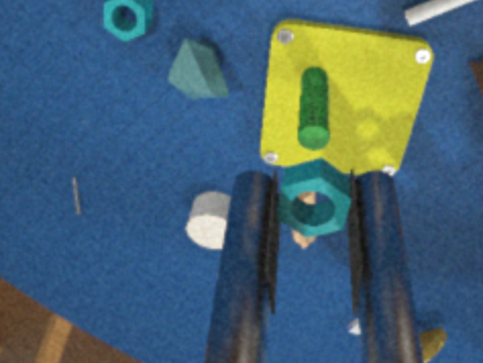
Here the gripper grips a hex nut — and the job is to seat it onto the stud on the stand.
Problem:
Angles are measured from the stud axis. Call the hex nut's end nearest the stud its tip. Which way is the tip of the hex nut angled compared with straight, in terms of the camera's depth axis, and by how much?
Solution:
Away from the camera, 8°

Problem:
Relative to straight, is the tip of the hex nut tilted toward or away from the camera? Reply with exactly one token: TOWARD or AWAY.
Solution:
AWAY

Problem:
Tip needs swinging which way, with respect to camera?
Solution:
Toward the camera.

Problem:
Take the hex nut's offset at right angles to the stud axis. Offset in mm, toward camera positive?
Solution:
6.9 mm
